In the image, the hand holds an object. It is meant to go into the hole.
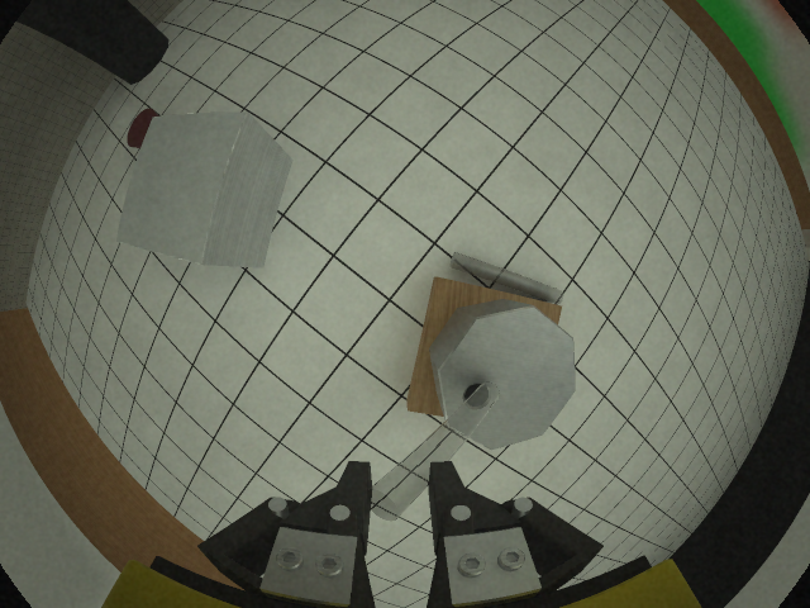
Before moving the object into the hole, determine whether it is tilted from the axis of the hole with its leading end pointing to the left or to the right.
Right
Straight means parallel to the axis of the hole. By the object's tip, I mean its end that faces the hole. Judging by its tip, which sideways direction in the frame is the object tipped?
Right
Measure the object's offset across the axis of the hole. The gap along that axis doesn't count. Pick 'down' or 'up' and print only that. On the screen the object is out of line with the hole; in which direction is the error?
up
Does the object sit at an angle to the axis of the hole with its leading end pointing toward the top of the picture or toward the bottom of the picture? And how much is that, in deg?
2.4° up
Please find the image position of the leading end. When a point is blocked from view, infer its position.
(489, 391)
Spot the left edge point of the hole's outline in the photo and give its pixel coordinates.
(465, 396)
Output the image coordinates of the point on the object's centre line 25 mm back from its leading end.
(470, 413)
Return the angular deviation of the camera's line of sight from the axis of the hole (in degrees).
26.9
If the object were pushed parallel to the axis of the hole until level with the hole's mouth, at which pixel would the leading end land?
(486, 388)
